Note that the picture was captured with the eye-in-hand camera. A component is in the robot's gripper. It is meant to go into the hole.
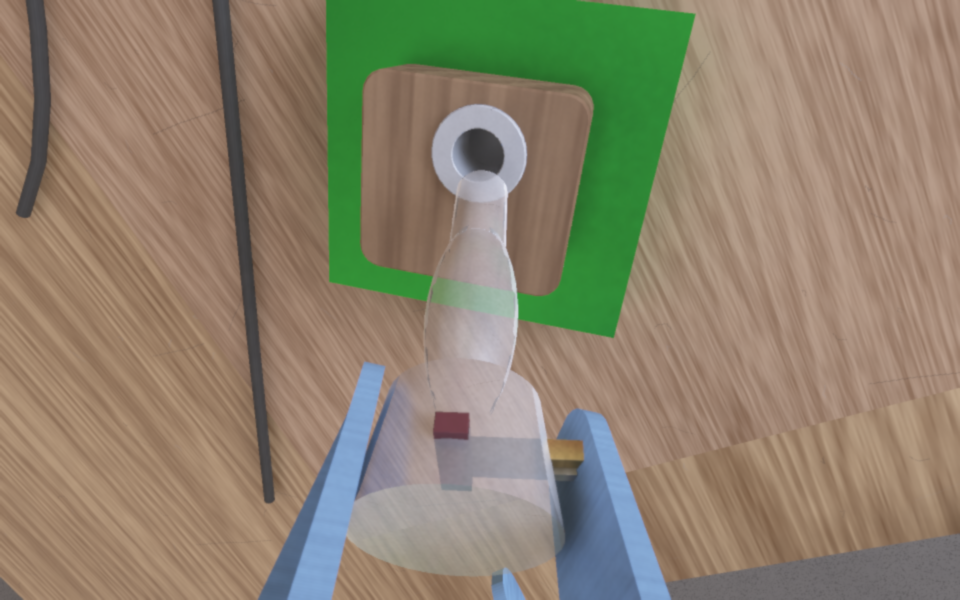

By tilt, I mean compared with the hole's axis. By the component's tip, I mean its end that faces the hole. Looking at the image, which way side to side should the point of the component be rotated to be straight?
Right
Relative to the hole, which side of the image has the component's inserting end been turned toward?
Left
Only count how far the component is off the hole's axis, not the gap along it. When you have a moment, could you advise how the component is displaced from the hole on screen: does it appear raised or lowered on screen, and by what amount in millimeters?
Lowered, 7.1 mm
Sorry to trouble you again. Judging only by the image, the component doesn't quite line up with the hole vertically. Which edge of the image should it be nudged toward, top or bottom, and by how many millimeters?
Top, 7.1 mm
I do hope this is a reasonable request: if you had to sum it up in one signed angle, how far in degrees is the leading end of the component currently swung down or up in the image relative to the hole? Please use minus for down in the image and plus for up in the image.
+20°
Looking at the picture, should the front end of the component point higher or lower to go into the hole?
lower
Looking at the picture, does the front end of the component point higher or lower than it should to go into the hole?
higher
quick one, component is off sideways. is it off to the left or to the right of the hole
to the right
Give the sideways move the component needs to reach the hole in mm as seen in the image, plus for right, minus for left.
-3.2 mm
